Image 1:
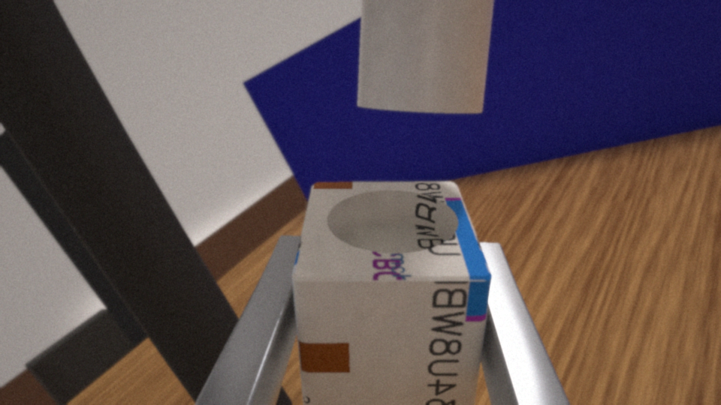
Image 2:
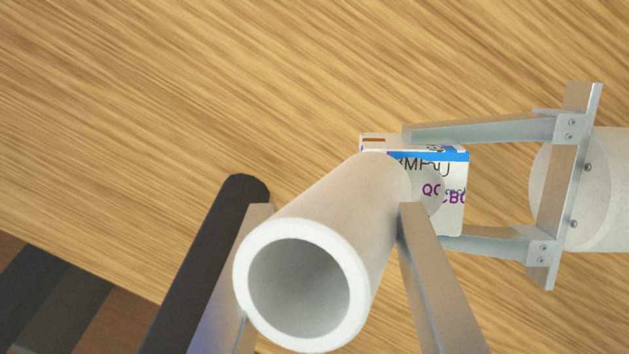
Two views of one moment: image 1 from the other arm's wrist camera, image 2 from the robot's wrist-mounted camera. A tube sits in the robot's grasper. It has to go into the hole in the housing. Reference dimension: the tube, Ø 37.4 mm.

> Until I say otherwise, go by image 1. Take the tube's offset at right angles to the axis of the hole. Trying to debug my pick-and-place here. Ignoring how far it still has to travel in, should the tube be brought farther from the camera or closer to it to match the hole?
Closer
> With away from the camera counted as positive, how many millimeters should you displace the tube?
-22.2 mm
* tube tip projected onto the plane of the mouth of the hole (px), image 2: (369, 174)
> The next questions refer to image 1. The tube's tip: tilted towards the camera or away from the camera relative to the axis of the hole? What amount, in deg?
towards, 13°
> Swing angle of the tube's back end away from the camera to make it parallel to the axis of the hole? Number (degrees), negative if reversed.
-13
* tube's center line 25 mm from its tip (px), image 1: (425, 21)
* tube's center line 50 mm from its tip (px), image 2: (347, 222)
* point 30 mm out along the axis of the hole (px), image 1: (394, 117)
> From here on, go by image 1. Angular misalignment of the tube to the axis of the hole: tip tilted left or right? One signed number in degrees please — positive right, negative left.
-2
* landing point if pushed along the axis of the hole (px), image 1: (415, 186)
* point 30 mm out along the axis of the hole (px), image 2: (417, 211)
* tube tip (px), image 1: (419, 108)
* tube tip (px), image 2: (371, 189)
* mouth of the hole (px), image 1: (392, 218)
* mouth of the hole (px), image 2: (409, 191)
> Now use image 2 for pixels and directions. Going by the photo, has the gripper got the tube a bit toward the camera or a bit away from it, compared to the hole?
A bit toward the camera, 15.0 mm.
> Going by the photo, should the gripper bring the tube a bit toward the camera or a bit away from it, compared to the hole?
A bit away from the camera, 15.0 mm.
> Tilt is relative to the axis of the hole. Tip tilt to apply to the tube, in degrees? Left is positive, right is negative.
+11°
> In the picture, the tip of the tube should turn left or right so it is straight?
left
